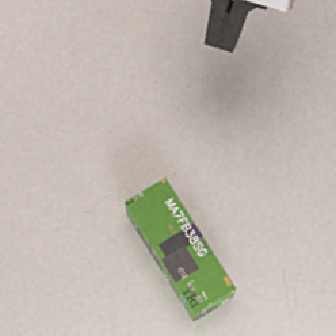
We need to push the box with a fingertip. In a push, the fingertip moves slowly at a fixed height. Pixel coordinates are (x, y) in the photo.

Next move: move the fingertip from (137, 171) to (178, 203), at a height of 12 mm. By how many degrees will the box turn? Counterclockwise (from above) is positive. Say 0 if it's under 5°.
-17
